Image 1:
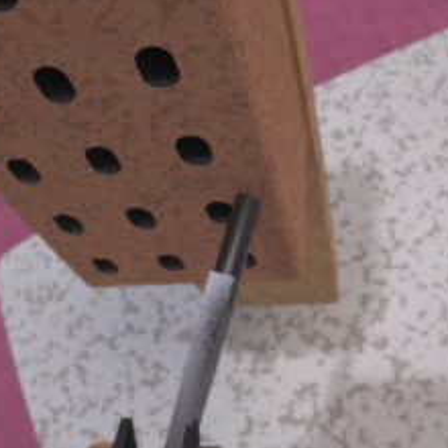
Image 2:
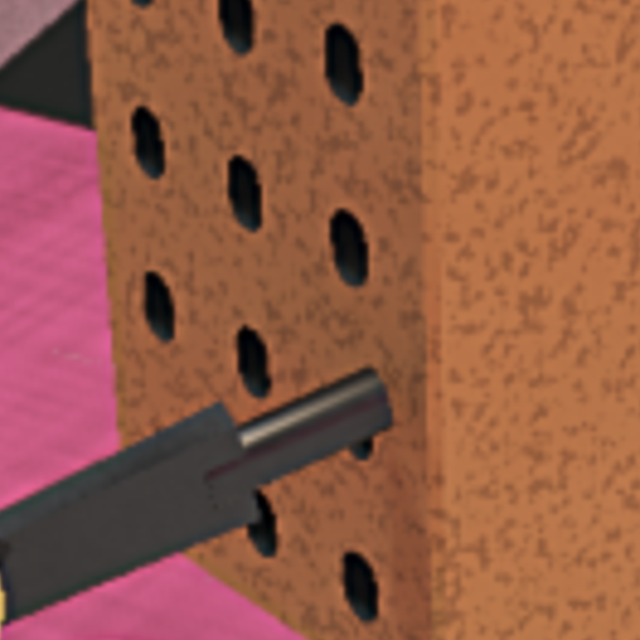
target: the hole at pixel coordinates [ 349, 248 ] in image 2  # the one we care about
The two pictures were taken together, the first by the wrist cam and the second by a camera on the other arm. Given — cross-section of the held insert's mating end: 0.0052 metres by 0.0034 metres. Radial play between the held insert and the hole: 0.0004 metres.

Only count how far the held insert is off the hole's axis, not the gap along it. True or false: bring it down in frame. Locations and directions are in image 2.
False
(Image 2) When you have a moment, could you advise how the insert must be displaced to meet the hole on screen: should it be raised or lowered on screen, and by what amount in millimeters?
Raised, 10.3 mm
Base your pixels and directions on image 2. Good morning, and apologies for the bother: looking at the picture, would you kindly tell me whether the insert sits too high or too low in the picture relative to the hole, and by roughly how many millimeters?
Too low, by 10.3 mm
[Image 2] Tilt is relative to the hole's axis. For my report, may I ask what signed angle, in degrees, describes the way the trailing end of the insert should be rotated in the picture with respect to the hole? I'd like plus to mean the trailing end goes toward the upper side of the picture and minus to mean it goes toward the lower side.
+3°
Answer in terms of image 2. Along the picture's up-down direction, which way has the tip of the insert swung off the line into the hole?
Upward
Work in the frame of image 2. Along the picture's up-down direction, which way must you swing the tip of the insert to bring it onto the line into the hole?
Downward
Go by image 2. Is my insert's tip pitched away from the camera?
No.
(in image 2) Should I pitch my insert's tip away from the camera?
Yes.
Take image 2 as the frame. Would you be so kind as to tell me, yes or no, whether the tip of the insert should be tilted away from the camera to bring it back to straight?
Yes
